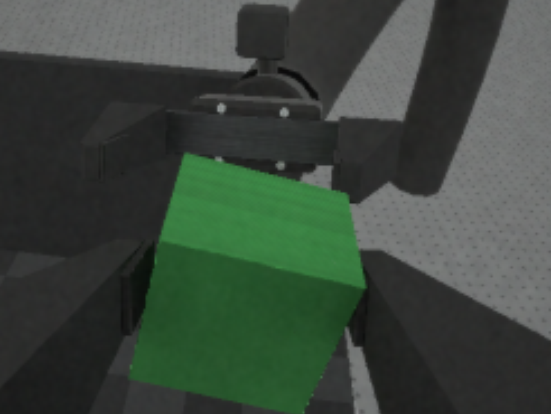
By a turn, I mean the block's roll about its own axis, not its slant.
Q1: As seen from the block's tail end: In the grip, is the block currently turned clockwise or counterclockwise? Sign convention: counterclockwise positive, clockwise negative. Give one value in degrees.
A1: -14

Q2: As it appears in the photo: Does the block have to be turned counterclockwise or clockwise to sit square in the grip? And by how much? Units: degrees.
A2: Counterclockwise, 14 degrees
